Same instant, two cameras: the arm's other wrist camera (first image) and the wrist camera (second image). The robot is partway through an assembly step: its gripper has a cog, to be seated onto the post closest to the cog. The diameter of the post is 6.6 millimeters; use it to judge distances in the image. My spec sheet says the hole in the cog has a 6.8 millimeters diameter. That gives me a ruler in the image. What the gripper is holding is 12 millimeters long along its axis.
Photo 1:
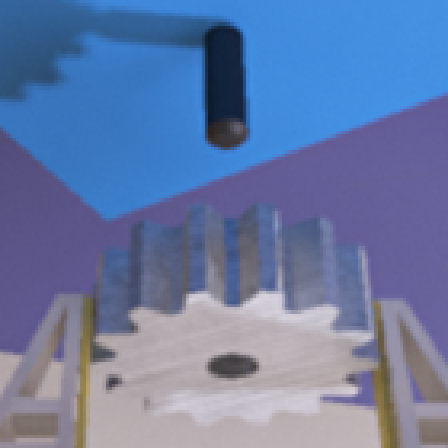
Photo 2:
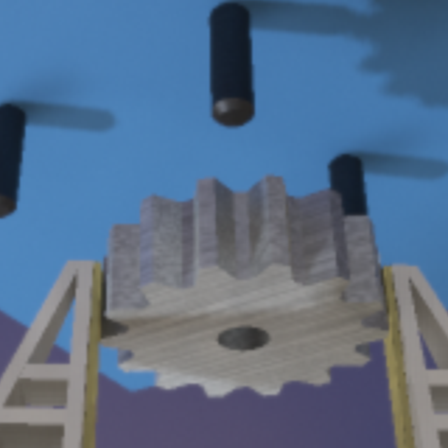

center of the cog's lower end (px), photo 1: (230, 283)
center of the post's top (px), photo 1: (226, 141)
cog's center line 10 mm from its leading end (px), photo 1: (232, 349)
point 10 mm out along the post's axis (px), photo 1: (228, 195)
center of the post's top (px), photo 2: (233, 118)
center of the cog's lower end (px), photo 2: (239, 256)
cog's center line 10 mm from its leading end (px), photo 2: (242, 321)
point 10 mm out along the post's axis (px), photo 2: (235, 172)
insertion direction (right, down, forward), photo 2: [0.01, -0.85, 0.53]
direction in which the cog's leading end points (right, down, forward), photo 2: [0.00, -0.85, 0.53]
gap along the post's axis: 0.0245 m
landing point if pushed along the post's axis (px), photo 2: (234, 116)
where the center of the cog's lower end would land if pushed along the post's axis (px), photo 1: (225, 143)

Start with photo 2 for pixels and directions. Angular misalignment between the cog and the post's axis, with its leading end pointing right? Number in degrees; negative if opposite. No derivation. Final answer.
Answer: 0

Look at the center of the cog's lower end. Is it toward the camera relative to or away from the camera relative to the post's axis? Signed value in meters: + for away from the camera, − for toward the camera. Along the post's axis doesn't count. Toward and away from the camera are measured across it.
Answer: -0.0006
